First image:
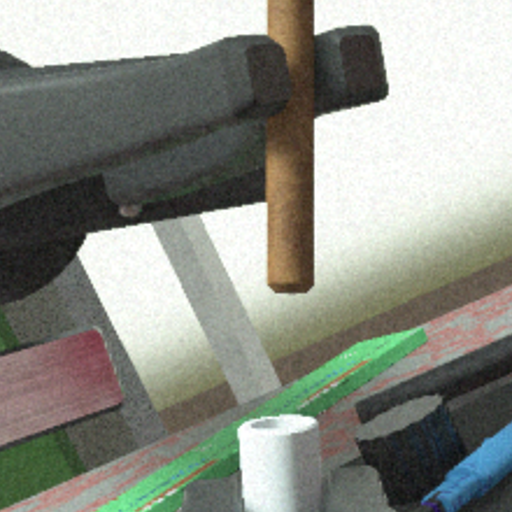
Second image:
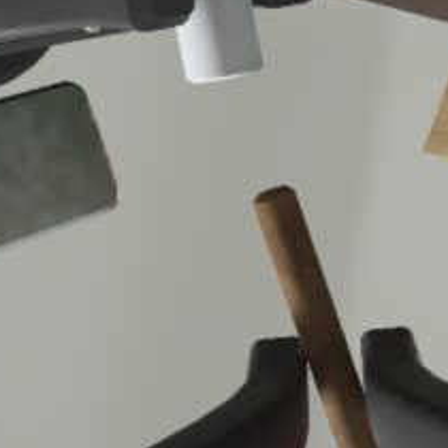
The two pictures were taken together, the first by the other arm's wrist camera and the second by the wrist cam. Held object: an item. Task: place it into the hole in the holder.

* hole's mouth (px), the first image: (278, 423)
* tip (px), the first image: (290, 292)
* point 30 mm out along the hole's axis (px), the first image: (261, 192)
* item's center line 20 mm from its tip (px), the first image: (290, 139)
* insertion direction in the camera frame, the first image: [0.05, 0.99, 0.16]
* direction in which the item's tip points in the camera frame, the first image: [0.00, 1.00, -0.03]
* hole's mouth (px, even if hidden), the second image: (226, 74)
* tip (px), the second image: (271, 189)
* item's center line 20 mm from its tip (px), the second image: (316, 321)
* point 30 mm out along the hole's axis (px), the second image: (266, 281)
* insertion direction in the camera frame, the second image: [-0.13, -0.96, -0.26]
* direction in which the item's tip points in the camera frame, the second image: [-0.30, -0.94, -0.15]
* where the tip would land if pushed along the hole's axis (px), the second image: (248, 71)
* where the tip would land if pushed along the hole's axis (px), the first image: (299, 419)

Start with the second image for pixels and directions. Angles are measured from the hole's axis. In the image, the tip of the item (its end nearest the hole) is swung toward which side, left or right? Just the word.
left

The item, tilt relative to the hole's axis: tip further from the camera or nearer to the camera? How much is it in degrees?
8° further

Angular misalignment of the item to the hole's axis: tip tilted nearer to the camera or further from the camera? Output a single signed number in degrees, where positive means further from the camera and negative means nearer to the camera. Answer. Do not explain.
8

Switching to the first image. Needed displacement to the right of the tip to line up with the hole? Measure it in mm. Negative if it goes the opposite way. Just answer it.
-3

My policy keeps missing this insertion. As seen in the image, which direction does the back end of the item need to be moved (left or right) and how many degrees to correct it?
Left, 4 degrees

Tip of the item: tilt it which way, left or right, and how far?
4° to the right
